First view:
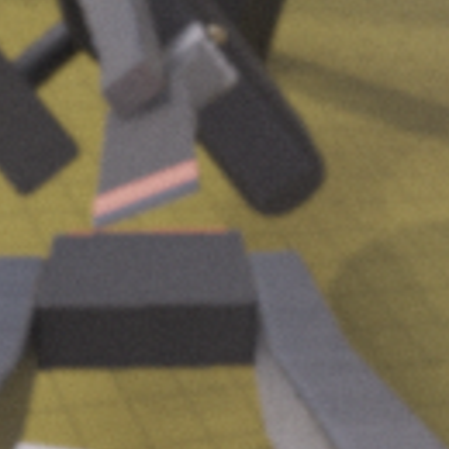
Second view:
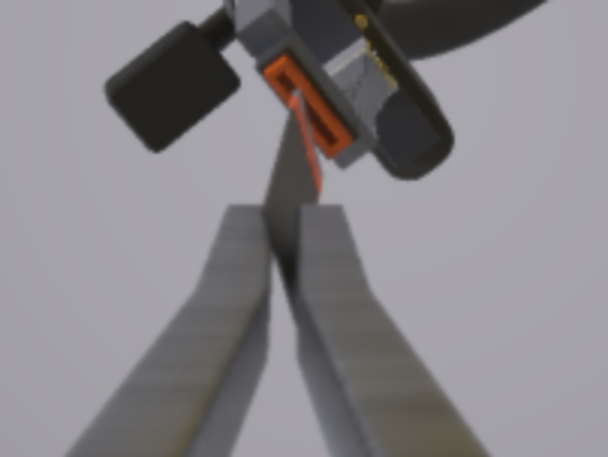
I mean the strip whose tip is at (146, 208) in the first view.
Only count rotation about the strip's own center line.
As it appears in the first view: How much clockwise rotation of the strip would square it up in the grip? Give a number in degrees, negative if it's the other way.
-15.4

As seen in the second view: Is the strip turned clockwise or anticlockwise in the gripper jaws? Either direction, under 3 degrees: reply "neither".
anticlockwise

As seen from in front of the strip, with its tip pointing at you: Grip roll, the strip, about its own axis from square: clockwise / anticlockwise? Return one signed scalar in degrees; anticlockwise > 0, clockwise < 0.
-15.4

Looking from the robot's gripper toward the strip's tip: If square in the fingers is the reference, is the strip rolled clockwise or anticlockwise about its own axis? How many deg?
anticlockwise, 15.4 degrees
